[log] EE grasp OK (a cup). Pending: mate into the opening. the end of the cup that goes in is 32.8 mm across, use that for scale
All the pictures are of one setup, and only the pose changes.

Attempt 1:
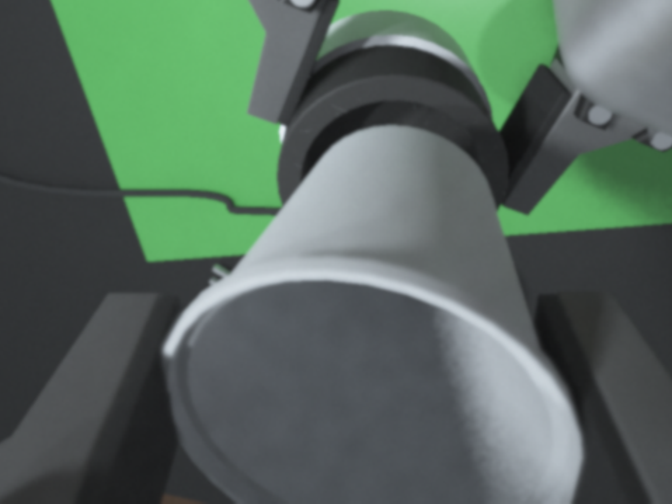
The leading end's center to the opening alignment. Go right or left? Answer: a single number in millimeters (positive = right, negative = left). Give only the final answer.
-1
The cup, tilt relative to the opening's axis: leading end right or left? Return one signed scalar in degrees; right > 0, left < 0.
11
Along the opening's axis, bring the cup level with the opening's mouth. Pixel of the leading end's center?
(392, 158)

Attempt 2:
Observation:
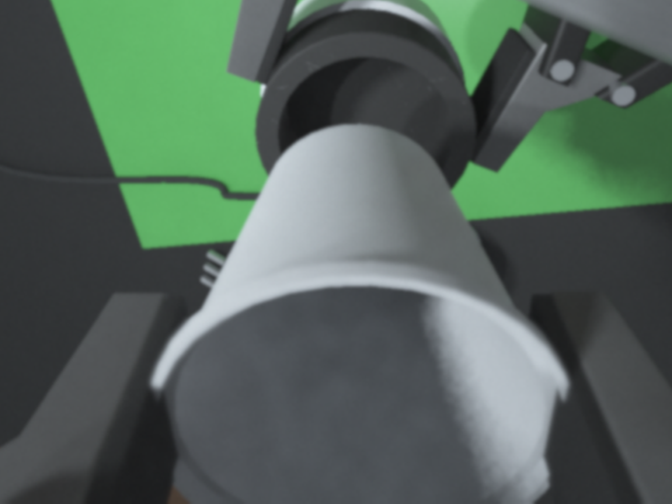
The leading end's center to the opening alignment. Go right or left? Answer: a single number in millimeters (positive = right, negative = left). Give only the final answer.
2
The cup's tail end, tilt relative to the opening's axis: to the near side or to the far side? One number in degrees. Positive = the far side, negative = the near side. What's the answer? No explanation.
0
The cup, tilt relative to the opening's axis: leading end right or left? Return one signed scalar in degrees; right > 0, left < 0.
0
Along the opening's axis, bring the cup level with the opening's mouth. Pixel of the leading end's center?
(355, 138)

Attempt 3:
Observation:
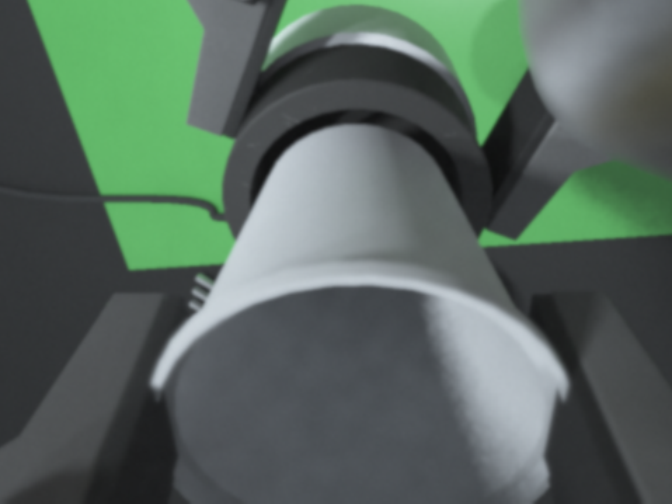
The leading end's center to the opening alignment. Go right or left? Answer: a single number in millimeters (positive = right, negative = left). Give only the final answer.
0
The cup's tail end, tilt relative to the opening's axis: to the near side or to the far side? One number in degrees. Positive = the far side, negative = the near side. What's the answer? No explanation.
0
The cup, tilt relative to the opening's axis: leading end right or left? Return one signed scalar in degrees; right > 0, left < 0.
0
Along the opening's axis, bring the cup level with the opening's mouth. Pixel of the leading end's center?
(356, 204)

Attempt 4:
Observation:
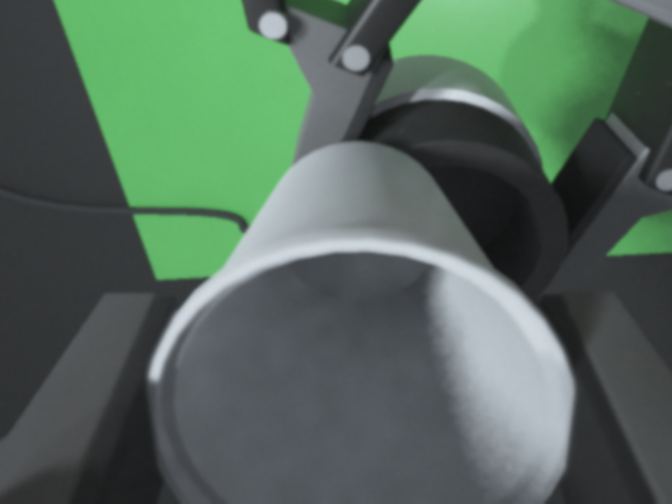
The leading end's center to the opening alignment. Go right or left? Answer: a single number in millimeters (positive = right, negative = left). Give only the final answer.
16
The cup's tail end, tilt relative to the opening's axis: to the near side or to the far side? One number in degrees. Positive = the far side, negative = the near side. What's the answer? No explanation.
-8
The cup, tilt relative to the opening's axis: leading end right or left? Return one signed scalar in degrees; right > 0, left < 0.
-1
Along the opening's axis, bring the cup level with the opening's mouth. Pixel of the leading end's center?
(356, 207)

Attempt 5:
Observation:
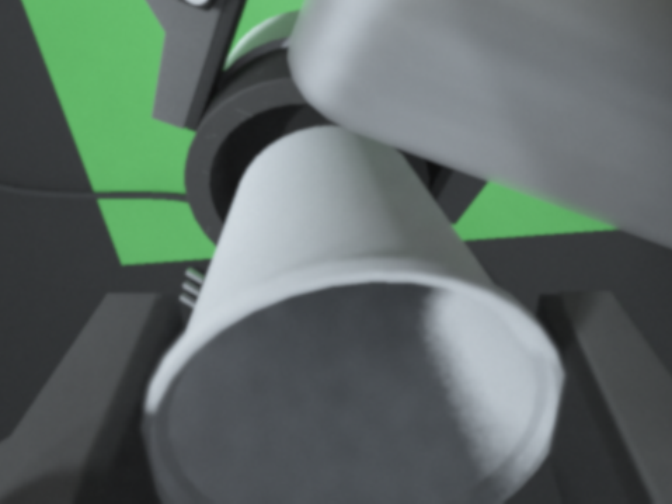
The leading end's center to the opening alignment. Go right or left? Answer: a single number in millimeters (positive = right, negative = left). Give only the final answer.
-5
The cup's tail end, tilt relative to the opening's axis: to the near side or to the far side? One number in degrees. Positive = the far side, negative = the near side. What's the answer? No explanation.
-1
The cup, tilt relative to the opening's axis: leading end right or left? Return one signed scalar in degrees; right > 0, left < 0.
-7
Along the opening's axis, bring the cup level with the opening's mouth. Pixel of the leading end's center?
(330, 176)

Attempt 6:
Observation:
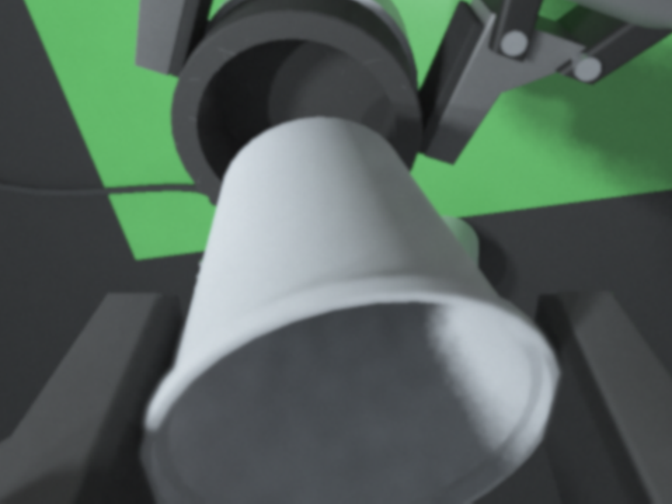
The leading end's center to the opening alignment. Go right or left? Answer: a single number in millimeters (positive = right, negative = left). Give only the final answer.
-5
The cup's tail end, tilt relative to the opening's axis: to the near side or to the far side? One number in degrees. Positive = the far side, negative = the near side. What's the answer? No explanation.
3
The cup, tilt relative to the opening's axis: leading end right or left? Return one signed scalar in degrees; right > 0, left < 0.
-11
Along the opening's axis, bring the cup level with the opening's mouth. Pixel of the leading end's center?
(318, 160)

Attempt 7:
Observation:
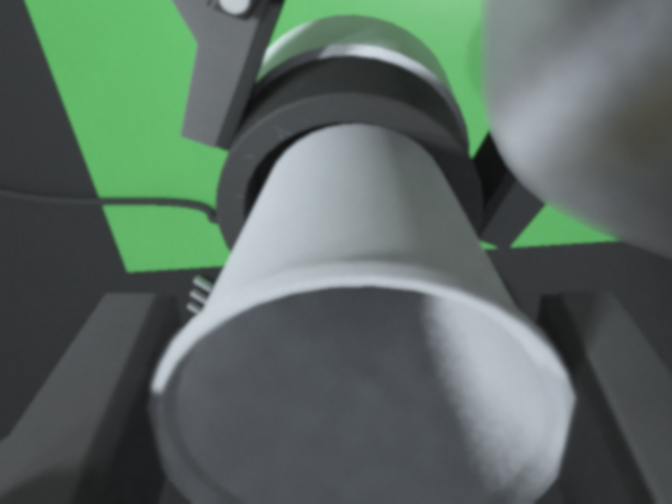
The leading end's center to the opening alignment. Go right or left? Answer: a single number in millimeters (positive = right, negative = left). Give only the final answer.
-1
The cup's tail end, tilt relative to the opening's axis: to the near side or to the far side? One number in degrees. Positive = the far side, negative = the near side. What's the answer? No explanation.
0
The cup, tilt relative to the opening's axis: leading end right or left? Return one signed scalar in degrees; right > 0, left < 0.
0
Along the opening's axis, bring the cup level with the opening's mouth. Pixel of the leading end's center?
(356, 203)

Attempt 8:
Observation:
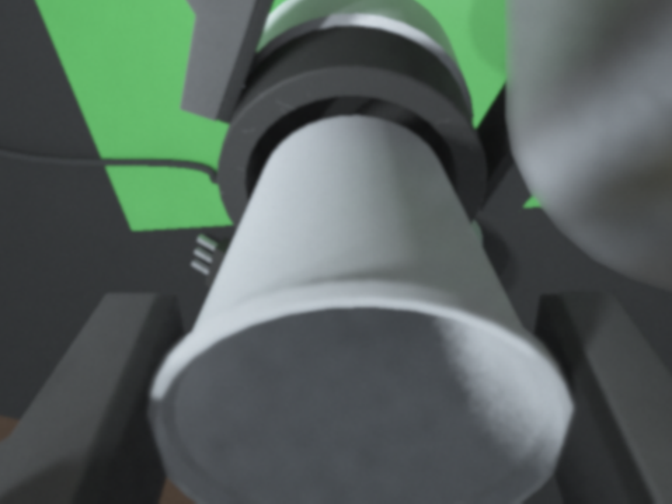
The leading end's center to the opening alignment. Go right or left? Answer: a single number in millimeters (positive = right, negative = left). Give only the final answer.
0
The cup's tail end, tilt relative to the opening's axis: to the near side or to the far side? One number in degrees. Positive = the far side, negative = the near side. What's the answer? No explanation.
0
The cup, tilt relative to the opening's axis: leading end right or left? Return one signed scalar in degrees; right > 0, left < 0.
-1
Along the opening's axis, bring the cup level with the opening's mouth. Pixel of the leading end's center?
(353, 188)
